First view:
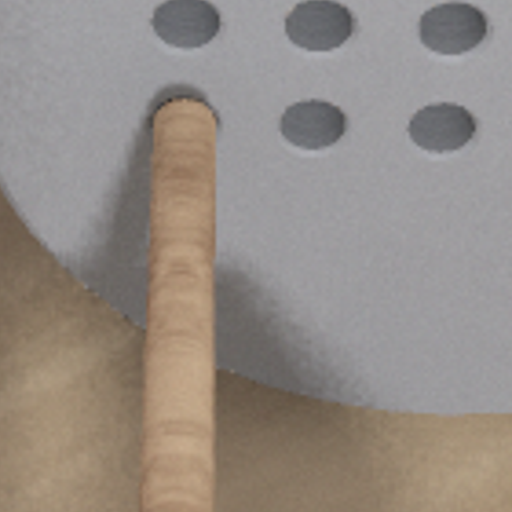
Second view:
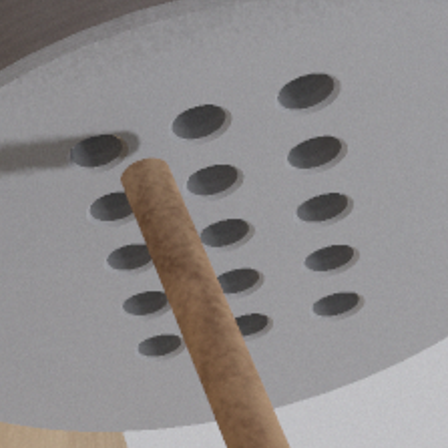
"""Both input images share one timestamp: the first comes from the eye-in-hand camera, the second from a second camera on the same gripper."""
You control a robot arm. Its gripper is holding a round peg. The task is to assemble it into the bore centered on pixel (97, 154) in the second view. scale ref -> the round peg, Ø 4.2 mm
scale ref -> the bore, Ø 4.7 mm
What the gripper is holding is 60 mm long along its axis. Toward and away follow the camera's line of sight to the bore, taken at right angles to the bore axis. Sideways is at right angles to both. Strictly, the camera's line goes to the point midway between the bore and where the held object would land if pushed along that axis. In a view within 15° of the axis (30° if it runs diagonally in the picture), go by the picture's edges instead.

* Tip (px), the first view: x=184, y=121
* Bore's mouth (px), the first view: x=184, y=125
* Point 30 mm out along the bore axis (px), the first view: x=177, y=452
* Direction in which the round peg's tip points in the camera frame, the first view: [0.05, -0.56, 0.83]
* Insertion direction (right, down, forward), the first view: [0.05, -0.61, 0.79]
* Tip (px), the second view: x=143, y=172
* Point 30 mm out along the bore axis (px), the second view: x=183, y=440
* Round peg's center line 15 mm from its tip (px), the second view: x=199, y=305
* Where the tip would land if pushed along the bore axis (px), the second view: x=134, y=144
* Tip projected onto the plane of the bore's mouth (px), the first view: x=185, y=89
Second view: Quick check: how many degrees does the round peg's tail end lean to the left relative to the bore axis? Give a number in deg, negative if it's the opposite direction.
-3.4
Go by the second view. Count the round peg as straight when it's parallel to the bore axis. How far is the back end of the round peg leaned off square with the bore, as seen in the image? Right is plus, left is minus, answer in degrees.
3.4°
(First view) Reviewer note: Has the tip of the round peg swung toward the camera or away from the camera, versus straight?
The tip has swung 3.4° away from the camera.
